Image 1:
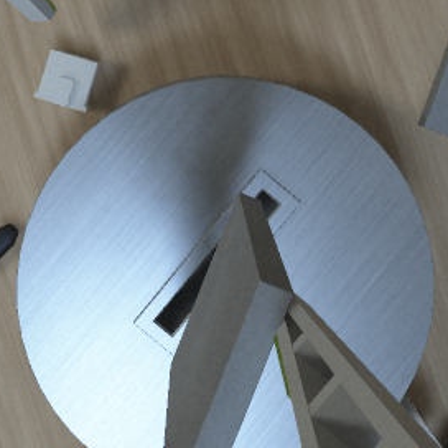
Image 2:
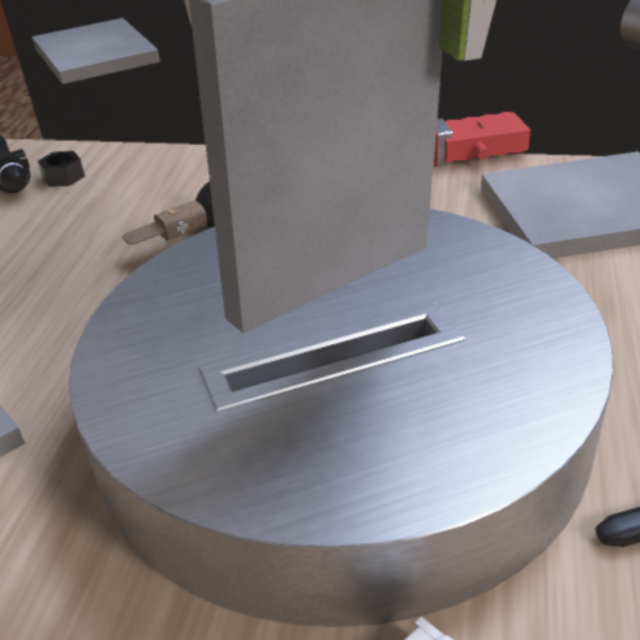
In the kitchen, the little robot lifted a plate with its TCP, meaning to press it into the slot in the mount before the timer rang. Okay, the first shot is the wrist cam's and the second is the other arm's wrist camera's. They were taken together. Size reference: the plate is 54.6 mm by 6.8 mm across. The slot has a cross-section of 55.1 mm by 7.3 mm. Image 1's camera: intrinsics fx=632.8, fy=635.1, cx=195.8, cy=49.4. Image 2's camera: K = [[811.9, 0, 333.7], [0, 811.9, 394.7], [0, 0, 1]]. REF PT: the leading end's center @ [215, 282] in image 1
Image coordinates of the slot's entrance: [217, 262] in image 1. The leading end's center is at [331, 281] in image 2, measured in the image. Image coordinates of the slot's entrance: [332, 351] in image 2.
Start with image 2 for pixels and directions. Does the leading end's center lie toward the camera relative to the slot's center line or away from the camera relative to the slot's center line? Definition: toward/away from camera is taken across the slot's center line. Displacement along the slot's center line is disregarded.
Toward
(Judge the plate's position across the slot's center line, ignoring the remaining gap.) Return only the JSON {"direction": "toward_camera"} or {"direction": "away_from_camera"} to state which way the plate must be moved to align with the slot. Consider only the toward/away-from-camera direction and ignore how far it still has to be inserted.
{"direction": "away_from_camera"}
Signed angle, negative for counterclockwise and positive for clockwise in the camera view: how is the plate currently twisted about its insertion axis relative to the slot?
-19°
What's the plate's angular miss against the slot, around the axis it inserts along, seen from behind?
19 degrees counterclockwise
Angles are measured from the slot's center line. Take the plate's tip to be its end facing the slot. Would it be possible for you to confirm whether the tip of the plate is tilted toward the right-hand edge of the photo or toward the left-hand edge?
It is tilted toward the left-hand edge.
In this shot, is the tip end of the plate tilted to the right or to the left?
It's tilted to the left.
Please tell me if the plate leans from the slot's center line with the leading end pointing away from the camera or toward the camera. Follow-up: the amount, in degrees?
Toward, 1°
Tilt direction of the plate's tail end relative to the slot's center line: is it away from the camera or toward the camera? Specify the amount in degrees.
Away, 1°
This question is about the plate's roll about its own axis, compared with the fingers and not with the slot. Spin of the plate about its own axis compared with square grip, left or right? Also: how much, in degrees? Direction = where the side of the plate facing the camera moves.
Right, 19°
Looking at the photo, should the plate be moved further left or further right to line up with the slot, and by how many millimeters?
Further left, 0.9 mm
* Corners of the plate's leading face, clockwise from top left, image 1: [238, 191], [260, 200], [192, 372], [170, 364]
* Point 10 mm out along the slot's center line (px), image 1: [219, 273]
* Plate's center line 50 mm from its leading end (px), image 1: [221, 375]
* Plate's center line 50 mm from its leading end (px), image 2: [330, 60]
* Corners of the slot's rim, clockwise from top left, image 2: [223, 372], [424, 316], [437, 331], [231, 390]
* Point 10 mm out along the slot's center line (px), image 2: [330, 319]
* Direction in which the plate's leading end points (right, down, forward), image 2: [0.00, 0.75, 0.66]
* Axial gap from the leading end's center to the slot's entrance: 22.7 mm
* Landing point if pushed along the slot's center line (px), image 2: [336, 357]
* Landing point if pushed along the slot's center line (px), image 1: [211, 257]
